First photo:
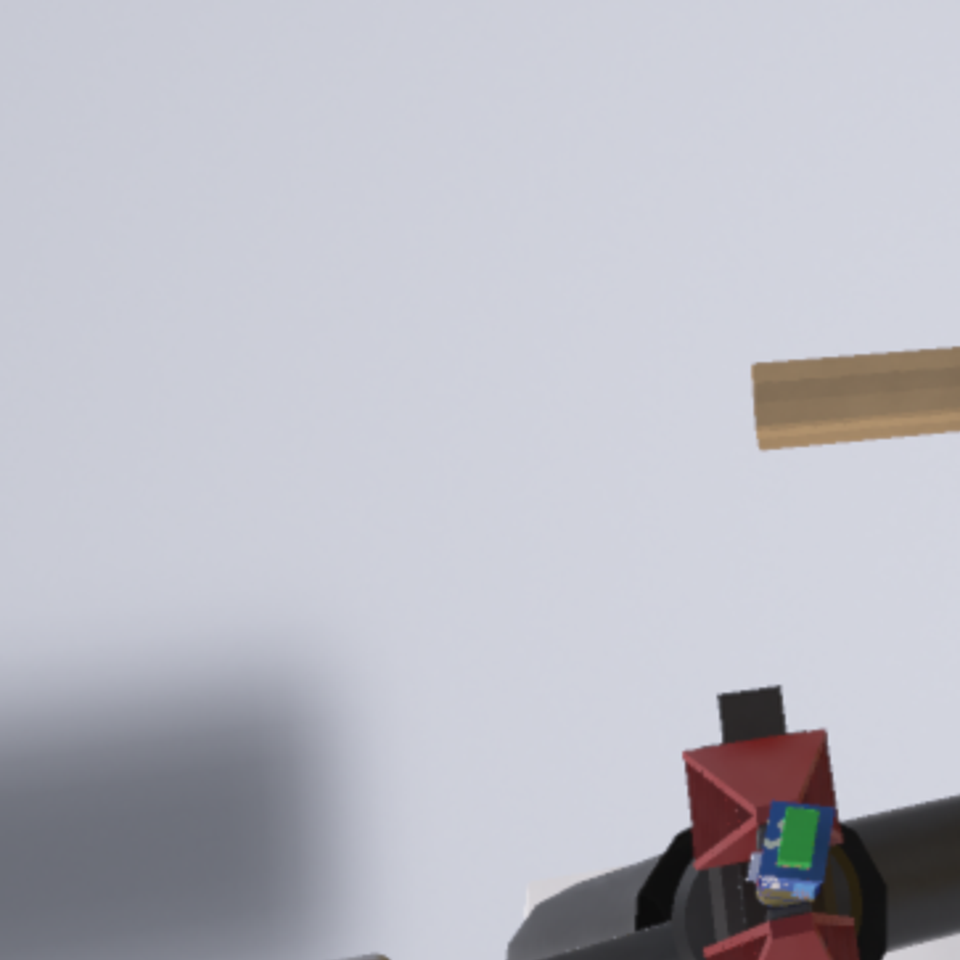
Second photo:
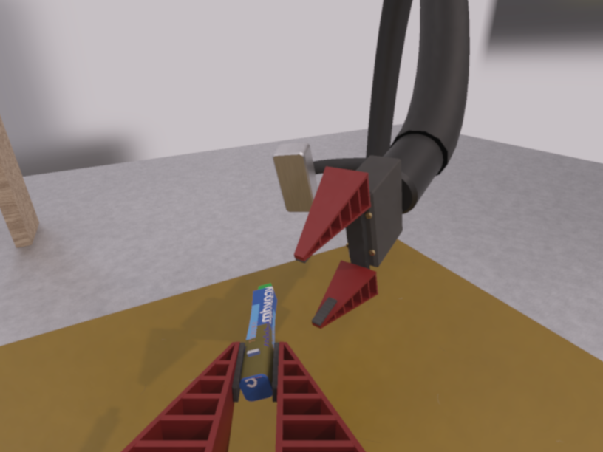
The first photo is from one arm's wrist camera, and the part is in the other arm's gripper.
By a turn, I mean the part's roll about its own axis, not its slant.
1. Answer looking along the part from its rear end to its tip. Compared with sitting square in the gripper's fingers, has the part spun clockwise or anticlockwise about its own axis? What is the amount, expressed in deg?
anticlockwise, 17°
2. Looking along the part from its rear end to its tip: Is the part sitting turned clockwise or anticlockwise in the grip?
anticlockwise
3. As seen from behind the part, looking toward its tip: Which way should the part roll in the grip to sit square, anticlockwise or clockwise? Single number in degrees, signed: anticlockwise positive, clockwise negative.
-17
